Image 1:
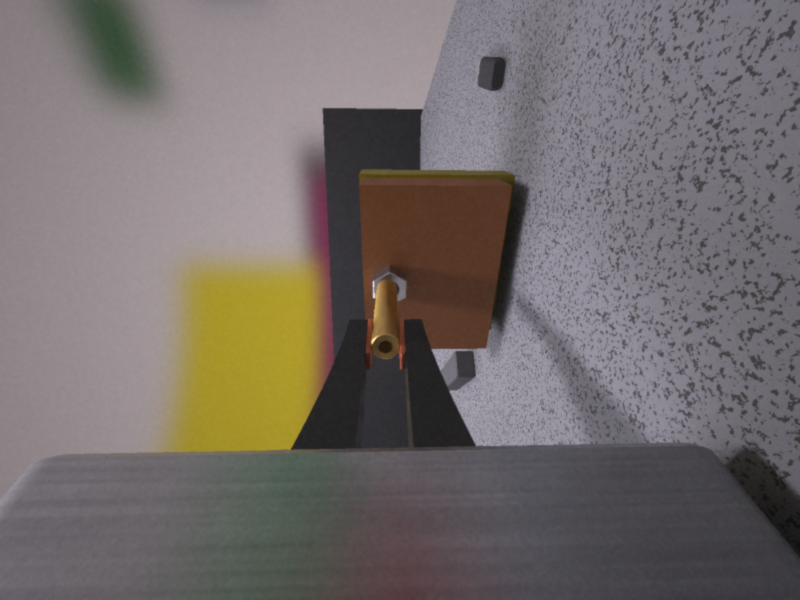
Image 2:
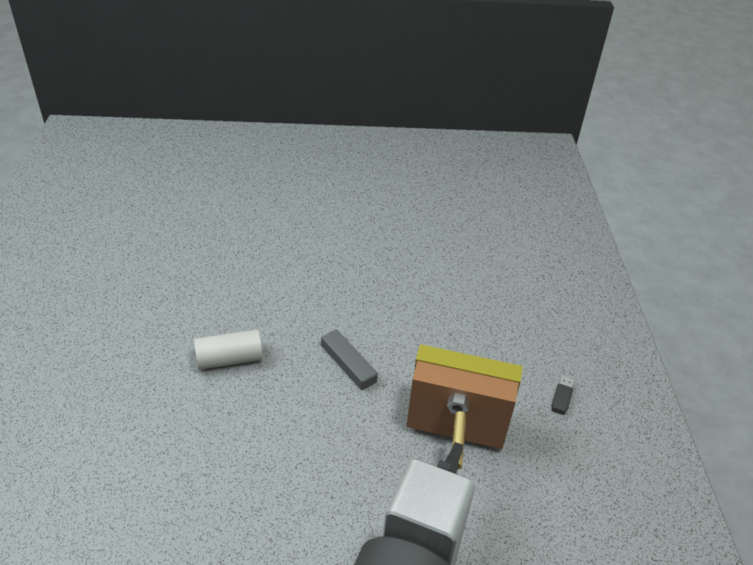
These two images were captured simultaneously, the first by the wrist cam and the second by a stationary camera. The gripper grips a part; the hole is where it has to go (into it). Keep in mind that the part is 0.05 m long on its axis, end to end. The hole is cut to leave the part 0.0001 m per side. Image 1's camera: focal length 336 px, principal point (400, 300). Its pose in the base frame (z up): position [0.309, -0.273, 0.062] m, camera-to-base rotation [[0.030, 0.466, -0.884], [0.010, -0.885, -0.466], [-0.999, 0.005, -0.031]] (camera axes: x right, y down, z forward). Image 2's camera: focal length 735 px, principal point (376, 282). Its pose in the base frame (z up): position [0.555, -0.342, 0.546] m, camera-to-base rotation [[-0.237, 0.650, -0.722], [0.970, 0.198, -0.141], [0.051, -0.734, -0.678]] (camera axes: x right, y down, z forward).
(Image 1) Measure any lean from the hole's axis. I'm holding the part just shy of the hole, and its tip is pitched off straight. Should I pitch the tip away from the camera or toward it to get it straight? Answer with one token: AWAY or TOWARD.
TOWARD
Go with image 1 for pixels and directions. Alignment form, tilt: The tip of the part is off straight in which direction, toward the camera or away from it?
The tip is off straight by 5° away from the camera.
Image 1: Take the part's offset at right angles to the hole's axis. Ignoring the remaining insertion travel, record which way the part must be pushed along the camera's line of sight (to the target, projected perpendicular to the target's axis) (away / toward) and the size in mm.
Away, 4 mm
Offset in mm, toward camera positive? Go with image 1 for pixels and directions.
4 mm
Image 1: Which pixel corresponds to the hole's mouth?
(389, 289)
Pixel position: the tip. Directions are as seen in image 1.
(387, 288)
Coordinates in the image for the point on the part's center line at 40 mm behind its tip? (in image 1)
(385, 331)
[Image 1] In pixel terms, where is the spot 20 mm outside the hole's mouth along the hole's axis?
(389, 311)
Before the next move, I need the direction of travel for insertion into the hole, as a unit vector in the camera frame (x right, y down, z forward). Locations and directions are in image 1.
[-0.03, -0.47, 0.88]
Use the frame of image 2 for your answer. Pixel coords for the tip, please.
(460, 415)
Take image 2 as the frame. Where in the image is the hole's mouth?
(457, 408)
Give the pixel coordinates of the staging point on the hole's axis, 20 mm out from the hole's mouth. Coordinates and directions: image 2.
(453, 427)
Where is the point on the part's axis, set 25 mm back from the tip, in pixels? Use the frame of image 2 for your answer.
(458, 440)
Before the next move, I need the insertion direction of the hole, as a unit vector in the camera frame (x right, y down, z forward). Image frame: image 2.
[0.24, -0.65, 0.72]
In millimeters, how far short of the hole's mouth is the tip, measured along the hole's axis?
7 mm
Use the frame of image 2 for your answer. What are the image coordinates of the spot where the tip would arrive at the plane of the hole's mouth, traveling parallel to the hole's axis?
(462, 408)
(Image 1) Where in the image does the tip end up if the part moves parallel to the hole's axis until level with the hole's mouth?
(387, 282)
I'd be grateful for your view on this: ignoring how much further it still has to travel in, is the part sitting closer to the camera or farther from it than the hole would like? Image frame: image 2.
closer
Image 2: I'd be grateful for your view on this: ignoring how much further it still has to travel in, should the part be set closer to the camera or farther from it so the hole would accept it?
farther
